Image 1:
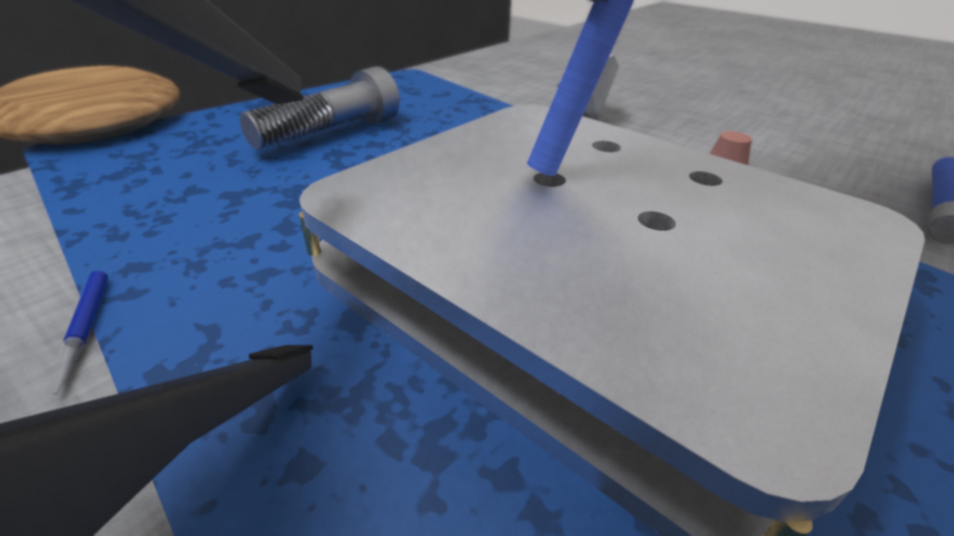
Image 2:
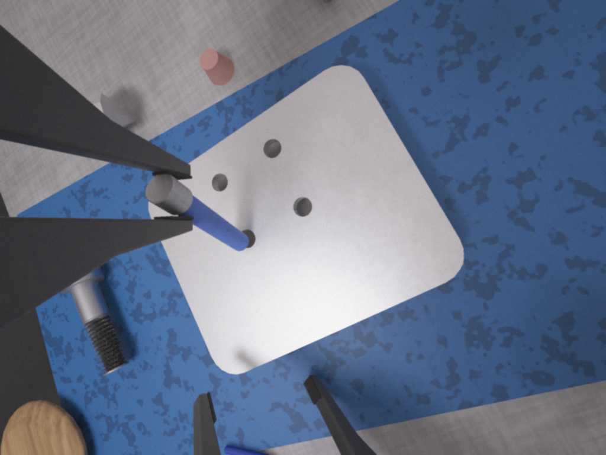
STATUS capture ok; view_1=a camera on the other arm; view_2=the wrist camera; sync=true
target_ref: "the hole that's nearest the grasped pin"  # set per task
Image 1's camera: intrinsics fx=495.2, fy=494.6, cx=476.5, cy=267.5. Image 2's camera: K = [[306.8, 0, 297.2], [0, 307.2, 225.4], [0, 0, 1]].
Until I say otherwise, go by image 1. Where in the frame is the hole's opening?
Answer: (549, 179)
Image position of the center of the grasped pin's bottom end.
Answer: (541, 168)
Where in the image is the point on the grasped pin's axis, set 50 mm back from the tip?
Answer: (602, 26)
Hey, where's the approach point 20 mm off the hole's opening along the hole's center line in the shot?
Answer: (556, 126)
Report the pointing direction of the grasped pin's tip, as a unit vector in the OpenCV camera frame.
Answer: [-0.33, 0.82, 0.47]
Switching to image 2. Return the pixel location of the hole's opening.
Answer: (246, 238)
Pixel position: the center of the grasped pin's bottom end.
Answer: (240, 242)
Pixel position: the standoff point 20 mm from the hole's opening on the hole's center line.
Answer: (231, 239)
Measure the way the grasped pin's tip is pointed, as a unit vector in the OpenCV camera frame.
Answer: [0.27, 0.34, 0.90]
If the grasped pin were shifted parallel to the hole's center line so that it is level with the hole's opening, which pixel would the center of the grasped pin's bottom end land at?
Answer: (242, 242)
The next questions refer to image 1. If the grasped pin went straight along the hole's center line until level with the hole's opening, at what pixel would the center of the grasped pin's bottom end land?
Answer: (540, 176)
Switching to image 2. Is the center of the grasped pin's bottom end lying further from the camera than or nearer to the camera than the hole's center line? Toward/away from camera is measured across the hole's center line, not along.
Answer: further
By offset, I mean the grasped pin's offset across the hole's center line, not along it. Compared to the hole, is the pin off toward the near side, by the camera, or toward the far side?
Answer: Toward the far side, 3 mm.
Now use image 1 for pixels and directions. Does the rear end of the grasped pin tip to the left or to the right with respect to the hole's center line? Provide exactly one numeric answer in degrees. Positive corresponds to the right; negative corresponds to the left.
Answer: +16
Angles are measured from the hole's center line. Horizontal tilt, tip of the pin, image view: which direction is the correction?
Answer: Right
